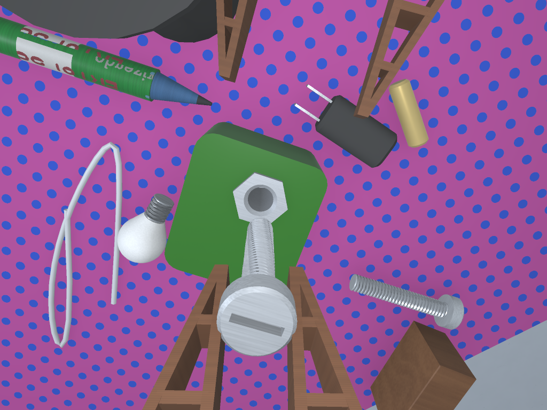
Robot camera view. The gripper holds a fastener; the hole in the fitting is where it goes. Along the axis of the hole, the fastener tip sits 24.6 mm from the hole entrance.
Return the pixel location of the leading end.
(260,228)
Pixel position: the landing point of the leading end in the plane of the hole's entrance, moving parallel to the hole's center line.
(261,211)
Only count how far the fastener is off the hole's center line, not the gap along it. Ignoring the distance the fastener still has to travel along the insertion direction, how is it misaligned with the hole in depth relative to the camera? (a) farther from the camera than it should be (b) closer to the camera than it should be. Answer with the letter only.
a
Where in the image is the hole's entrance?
(260,200)
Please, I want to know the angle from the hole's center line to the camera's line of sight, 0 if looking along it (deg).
18°
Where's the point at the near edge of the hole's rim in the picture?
(261,188)
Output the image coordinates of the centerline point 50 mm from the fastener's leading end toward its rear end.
(258,278)
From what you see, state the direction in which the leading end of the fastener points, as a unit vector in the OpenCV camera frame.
[-0.02, -0.29, 0.96]
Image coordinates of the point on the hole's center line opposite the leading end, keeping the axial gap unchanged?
(259,216)
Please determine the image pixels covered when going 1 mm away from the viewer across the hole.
1.8
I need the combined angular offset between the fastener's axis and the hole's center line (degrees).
2°
